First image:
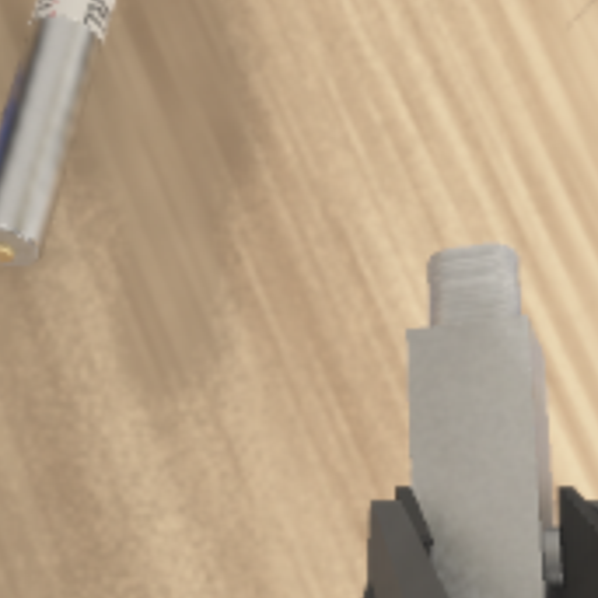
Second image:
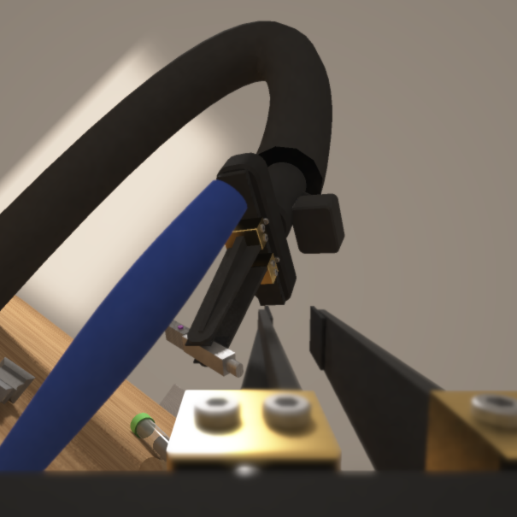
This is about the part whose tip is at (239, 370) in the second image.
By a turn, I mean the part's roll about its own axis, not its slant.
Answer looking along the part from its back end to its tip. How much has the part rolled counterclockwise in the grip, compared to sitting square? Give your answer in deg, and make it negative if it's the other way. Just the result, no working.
17
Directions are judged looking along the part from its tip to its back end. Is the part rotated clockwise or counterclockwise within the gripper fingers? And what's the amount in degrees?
17° clockwise
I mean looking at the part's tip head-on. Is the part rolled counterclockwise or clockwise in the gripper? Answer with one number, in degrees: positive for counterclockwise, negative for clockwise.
-17
